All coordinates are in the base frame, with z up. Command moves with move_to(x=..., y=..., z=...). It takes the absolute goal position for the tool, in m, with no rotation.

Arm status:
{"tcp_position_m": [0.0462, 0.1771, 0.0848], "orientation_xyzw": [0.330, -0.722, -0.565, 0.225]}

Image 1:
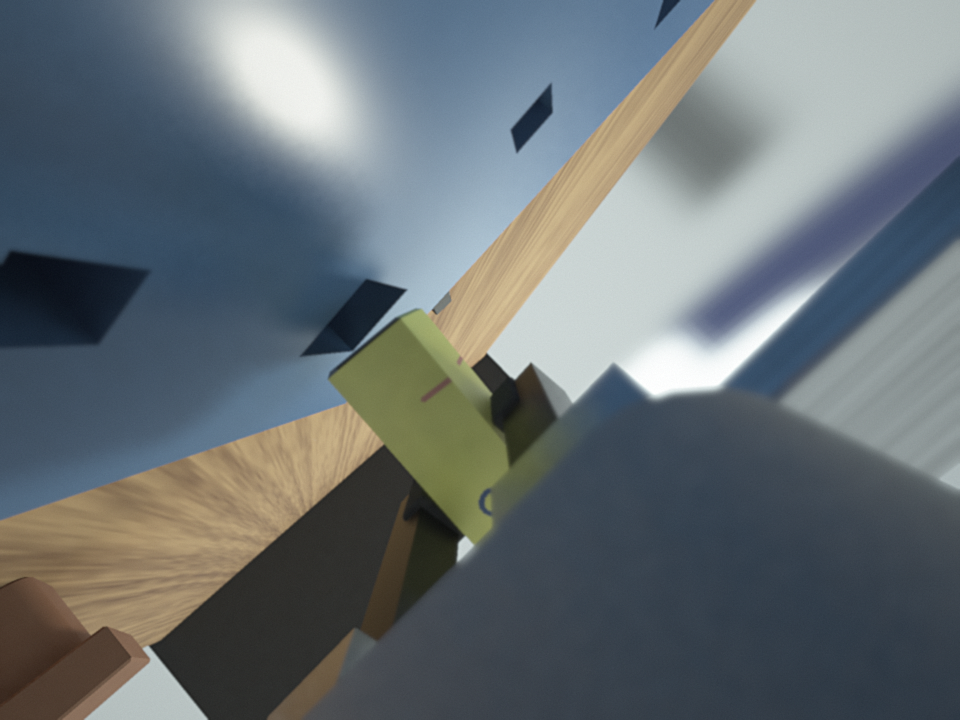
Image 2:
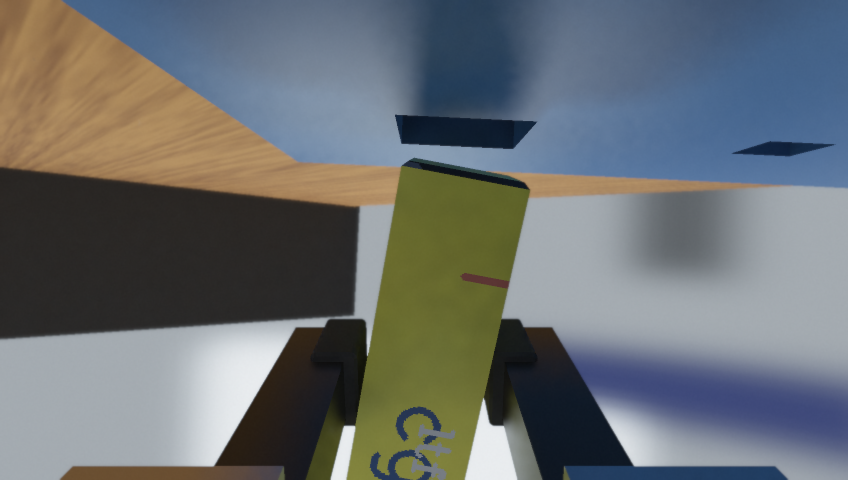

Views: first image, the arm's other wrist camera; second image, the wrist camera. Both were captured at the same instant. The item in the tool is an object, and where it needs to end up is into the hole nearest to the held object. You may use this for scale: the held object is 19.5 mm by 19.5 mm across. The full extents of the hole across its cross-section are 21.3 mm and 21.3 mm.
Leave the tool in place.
move_to(x=0.0462, y=0.1771, z=0.0848)
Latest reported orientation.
[0.330, -0.722, -0.565, 0.225]
